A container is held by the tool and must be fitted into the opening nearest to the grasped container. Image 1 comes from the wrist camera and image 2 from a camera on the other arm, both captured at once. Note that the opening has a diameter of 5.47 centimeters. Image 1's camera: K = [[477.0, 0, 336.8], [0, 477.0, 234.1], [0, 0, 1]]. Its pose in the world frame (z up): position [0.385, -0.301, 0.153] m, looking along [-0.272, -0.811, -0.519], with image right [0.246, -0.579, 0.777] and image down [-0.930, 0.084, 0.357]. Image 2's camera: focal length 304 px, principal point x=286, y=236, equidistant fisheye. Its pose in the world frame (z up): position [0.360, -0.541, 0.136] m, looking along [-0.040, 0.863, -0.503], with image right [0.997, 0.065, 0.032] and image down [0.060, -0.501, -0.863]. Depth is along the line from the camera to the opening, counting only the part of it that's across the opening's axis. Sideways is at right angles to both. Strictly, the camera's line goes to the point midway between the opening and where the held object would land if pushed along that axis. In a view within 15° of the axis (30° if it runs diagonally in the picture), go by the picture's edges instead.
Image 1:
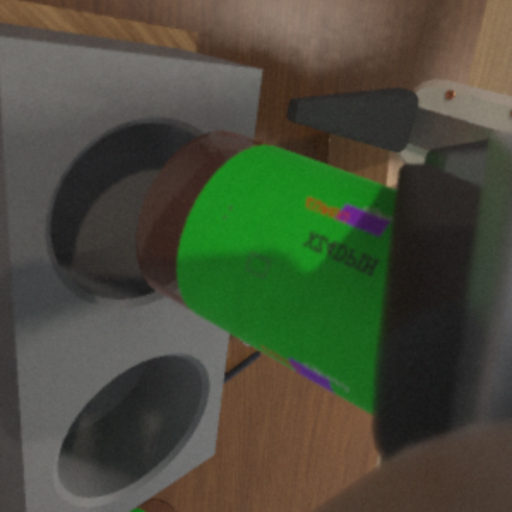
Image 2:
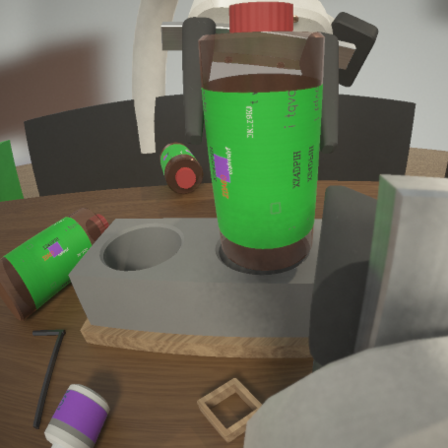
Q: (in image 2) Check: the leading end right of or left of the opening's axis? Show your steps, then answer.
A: Leading end at x=267, y=241, opening at x=262, y=245
Gap along the axis ≈ 9.9 mm
Pushed straight in, it lands at x=267, y=255
Its miss has a component of 4.3 px right
Scale that way ≈ 1.66 px/mm
Offset = 4.3 / 1.66 = 2.6 mm
Final answer: Right

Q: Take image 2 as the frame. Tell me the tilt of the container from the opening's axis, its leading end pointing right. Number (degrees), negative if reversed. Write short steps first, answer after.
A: Leading end at x=267, y=241
50 mm back along its center line: x=264, y=159
If it were straight, that would be at x=267, y=155
The difference has a component of 3.4 px left
At about 2.05 px/mm, that's 3.4 / 2.05 = 1.7 mm
Its back end leans asin(1.7 / 50) = 2° that way, so its leading end points right
Final answer: 2

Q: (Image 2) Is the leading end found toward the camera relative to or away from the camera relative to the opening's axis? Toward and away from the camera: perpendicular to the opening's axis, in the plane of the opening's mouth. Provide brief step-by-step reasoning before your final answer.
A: Image 2: leading end at x=267, y=241, opening at x=262, y=245
Image 1: leading end at x=204, y=214, opening at x=153, y=217
Let g be the gap along the axis, d the offset away from image 2's camera, and s the offset to the right in image 2
s ≈ 2.6 mm
In image 2 it looks 2.7 mm out along the axis: 0.85 g + 0.53 d = 2.7
In image 1 it looks 11.6 mm out along the axis: 0.63 g - 0.62 d - 0.46 s = 11.6
Solving: g = 9.8 mm, d = -10.7 mm
Final answer: Toward

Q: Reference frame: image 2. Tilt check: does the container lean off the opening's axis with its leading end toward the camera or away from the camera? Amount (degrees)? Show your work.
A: If it were straight, the container would be seen about 59° from end-on
It's seen about 51° from end-on
Its back end leans 59 - 51 = 8° toward the camera, so its leading end points away from the camera
Final answer: Away, 8°
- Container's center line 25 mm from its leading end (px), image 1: x=271, y=244
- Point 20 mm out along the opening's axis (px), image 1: x=195, y=242
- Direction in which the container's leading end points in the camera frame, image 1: [-0.85, -0.35, 0.39]
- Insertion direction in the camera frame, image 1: [-0.78, -0.36, 0.52]
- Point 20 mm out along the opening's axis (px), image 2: x=262, y=216
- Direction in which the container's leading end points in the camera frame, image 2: [-0.01, 0.78, 0.62]
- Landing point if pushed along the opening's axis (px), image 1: x=184, y=203
